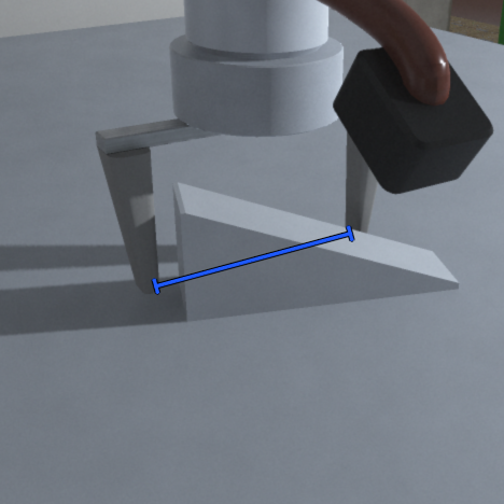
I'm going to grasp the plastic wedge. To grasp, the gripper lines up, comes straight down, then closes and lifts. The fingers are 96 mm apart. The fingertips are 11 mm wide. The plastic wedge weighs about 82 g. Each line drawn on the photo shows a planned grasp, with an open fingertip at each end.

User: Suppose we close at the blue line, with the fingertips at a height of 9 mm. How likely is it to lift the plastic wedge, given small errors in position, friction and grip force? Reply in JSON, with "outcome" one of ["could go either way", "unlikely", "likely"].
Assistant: {"outcome": "unlikely"}
